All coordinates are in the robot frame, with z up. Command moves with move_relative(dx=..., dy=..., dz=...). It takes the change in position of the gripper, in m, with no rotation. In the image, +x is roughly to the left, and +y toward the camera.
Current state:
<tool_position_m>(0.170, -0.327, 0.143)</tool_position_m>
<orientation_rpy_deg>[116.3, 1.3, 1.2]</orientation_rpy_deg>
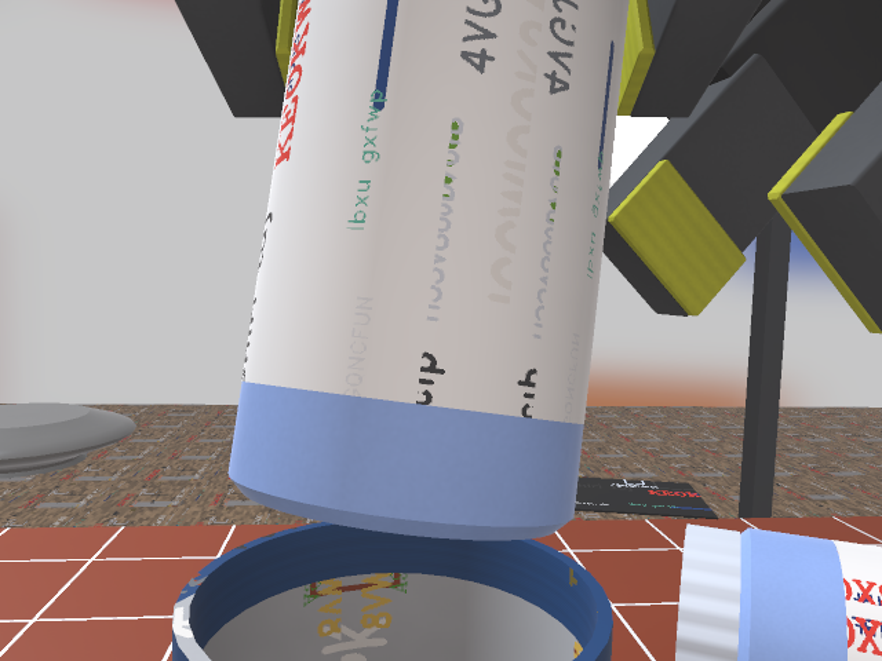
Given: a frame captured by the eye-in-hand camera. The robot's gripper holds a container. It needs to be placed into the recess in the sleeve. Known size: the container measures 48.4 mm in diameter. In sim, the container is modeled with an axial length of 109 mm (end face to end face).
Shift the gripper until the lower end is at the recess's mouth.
move_relative(dx=0.000, dy=0.008, dz=-0.009)
